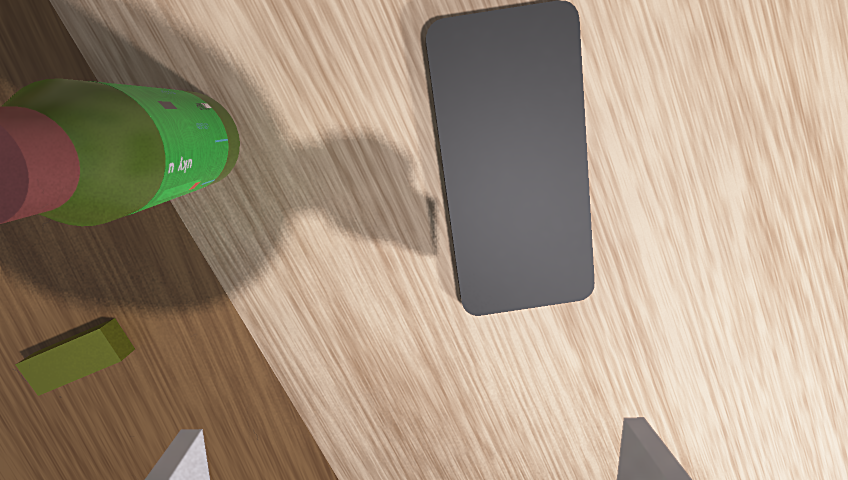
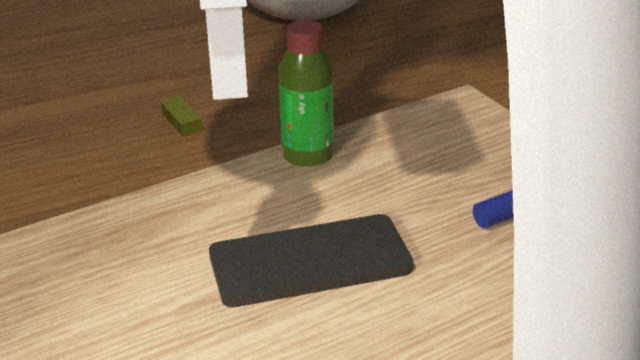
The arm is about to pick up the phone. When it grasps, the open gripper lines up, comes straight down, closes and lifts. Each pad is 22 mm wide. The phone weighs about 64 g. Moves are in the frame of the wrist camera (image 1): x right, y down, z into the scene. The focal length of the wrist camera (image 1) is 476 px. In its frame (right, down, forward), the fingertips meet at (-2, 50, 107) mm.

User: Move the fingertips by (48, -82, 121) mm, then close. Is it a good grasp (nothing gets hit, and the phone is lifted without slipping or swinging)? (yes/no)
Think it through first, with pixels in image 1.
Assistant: Open fingertips: (425, 173) and (614, 171)
Their height above the table: 5 mm
Way in: clear.
The fingers overlap it by 4 mm from their tips.
Width at the pads: 70 mm
Once gripped, the pads press on it about 5° from head-on.
Weight: about 64 g
Center of mass: (514, 170), 1 mm horizontally from the middle of where it's gripped
The pads can hold that.
Answer: yes

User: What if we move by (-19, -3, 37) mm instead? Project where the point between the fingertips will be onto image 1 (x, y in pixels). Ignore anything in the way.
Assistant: (355, 394)
